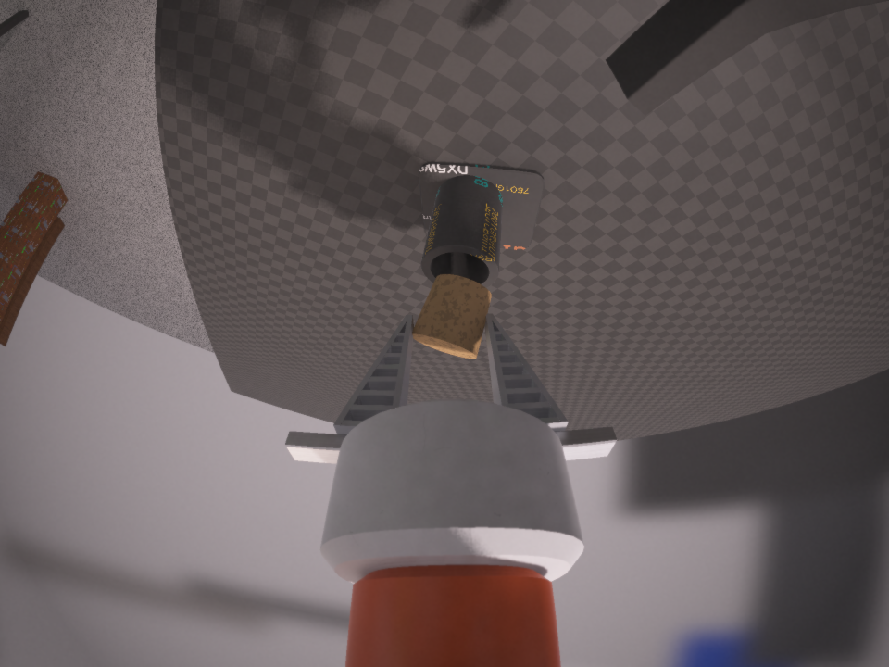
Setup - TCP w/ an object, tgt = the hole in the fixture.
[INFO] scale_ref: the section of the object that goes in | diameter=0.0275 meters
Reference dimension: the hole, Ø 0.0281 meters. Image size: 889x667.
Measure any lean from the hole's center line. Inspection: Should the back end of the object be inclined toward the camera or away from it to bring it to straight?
The back end should be inclined 14° toward the camera.

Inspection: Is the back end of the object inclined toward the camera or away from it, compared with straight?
The back end is inclined 14° away from the camera.

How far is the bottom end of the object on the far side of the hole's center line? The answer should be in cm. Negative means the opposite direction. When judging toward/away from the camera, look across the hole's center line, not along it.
-0.60

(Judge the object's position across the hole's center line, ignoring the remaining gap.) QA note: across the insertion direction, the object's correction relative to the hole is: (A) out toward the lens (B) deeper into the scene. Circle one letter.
B

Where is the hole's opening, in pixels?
[459, 271]

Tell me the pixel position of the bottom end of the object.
[463, 287]

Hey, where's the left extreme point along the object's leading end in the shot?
[435, 279]

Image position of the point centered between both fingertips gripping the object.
[449, 321]

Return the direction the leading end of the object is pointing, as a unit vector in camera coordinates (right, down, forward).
[0.32, -0.93, 0.19]

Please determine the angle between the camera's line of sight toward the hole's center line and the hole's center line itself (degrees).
54

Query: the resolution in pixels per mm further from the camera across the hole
1.2

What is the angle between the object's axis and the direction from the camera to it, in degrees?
71

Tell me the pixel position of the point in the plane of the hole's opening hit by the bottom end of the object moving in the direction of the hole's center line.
[466, 264]

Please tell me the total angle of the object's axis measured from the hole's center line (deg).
17

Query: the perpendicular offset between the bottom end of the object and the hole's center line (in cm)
0.66
